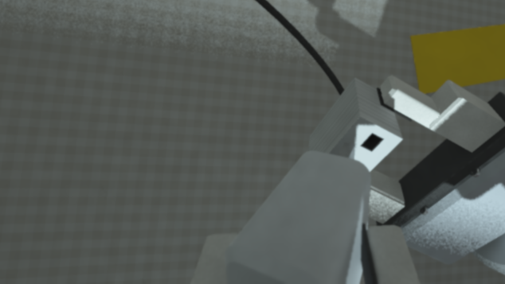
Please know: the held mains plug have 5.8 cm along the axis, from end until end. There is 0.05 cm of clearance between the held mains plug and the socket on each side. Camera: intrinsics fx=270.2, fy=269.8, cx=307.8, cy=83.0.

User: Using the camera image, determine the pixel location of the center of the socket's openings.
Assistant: [355, 159]
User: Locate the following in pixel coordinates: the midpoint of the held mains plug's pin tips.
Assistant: [348, 175]
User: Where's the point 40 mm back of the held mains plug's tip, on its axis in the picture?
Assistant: [308, 265]
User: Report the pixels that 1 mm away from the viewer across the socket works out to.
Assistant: 1.8
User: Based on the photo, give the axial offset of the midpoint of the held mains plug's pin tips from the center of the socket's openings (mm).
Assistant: 8 mm
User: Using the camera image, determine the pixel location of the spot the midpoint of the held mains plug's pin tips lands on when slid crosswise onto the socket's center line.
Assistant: [357, 175]
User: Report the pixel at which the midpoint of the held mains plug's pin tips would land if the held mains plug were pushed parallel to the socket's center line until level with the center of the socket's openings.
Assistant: [347, 159]
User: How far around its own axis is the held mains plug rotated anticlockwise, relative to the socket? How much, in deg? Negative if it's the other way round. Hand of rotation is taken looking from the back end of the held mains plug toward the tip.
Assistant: 33
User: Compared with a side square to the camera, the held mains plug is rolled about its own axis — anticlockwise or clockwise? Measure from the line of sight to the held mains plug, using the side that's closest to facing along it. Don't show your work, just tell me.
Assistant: Anticlockwise
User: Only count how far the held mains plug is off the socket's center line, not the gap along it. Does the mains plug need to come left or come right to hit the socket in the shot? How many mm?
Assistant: Right, 3 mm
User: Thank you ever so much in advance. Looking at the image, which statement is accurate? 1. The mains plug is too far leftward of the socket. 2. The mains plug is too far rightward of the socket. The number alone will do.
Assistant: 1
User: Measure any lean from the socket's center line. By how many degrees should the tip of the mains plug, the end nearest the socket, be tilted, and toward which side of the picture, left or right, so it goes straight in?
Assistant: 17° to the left
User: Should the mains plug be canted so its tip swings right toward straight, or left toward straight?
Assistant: Left
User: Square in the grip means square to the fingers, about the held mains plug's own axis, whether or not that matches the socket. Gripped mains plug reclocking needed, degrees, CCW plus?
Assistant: +4°
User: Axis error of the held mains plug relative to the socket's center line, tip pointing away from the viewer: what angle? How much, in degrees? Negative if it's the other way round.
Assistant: 14
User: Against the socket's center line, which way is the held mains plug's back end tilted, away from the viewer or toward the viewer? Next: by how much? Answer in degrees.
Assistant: Toward, 14°
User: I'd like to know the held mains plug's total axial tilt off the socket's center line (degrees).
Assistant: 22°
